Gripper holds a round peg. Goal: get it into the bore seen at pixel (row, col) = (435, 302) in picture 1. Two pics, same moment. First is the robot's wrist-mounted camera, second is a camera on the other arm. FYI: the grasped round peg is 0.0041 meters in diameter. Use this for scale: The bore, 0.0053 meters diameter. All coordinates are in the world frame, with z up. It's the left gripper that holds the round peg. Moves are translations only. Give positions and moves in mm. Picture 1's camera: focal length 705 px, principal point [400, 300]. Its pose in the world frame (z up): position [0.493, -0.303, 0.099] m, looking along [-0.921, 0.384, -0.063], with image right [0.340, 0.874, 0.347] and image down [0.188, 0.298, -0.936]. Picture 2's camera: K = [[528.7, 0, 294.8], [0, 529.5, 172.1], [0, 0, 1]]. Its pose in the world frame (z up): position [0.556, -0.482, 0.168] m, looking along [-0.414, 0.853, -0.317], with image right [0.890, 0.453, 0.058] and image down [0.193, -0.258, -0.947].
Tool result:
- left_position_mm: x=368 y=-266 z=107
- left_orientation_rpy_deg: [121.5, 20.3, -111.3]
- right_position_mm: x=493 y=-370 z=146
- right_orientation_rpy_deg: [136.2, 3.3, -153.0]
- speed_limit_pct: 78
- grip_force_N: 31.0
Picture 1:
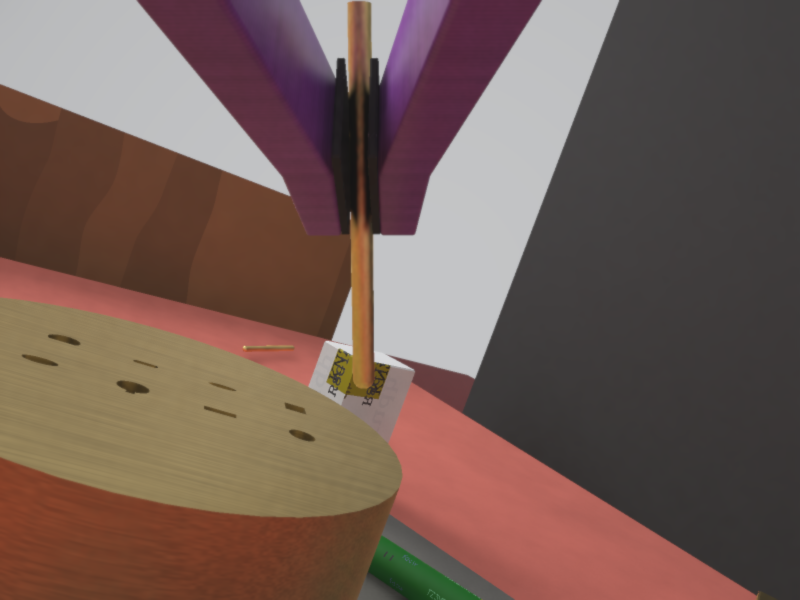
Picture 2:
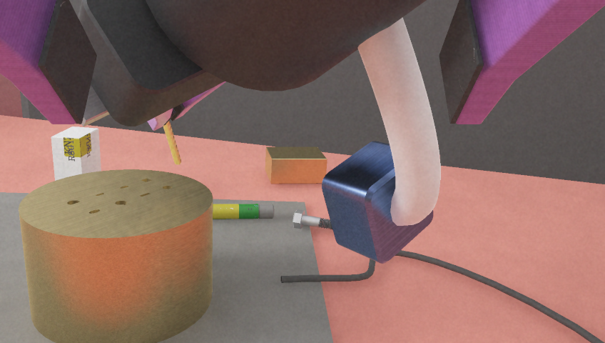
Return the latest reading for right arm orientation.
[136.2, 3.3, -153.0]
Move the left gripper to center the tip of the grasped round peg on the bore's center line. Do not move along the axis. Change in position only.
x=-2 y=-7 z=0
